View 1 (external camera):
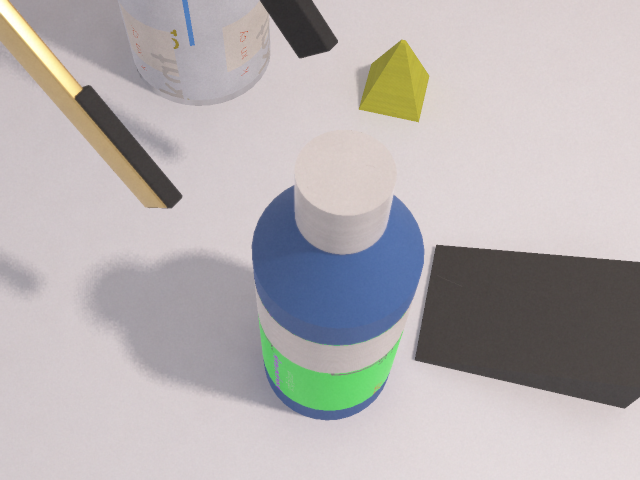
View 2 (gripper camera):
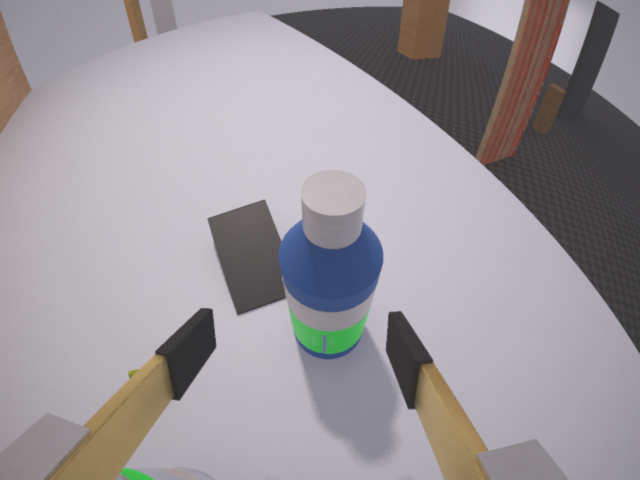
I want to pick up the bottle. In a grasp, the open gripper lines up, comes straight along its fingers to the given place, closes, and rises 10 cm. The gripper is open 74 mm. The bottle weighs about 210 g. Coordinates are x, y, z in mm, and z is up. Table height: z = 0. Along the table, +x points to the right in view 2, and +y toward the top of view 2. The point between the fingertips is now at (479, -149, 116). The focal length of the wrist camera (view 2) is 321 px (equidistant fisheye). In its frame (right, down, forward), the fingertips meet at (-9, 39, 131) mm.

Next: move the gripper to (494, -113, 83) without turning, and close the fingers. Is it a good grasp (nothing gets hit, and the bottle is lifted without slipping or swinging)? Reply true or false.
true

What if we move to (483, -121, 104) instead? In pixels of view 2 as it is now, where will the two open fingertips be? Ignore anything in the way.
(238, 286) and (385, 288)

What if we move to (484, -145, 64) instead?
(250, 355) and (378, 357)

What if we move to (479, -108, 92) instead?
(238, 275) and (371, 277)

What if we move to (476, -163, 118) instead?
(202, 356) and (382, 362)
